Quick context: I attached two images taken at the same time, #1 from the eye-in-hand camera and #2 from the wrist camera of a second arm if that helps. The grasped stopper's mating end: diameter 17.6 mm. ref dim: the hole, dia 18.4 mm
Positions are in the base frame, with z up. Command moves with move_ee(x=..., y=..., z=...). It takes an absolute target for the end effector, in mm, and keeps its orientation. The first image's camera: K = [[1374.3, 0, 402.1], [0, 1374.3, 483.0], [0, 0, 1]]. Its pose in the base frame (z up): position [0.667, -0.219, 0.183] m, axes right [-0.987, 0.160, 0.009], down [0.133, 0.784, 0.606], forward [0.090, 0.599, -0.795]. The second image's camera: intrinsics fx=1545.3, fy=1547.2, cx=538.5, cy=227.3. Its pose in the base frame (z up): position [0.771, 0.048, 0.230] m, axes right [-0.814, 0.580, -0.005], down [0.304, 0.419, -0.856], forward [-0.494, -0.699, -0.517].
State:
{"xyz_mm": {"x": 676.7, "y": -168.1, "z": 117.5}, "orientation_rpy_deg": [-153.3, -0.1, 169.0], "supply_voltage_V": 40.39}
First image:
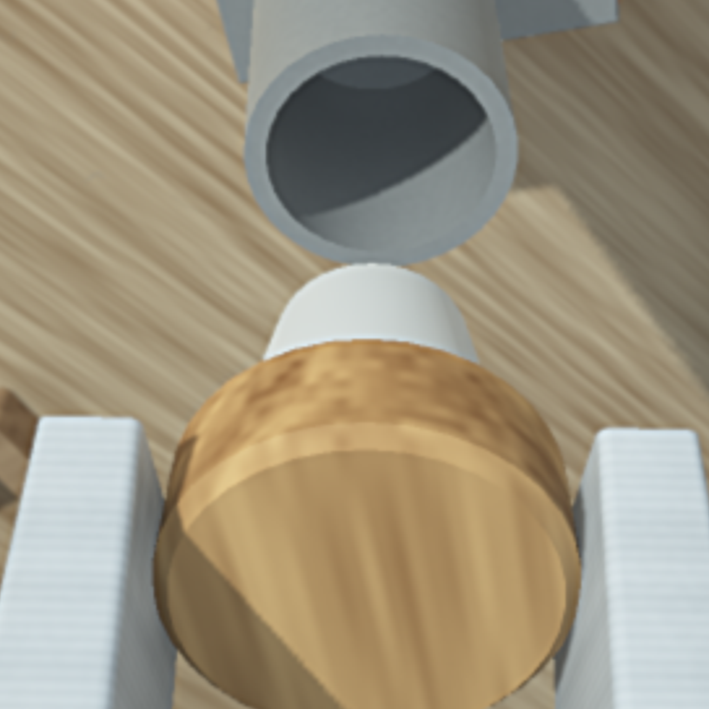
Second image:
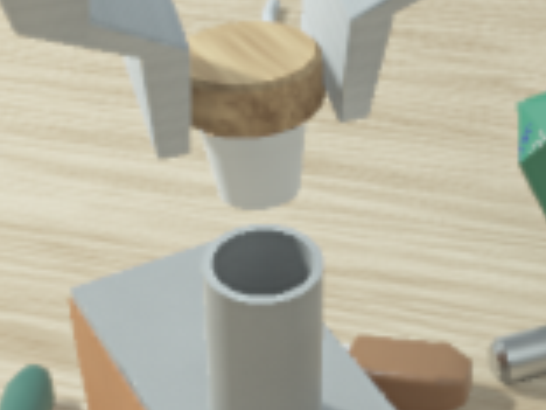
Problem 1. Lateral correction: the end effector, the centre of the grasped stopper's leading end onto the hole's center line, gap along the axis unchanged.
move_ee(x=675.1, y=-170.5, z=117.9)
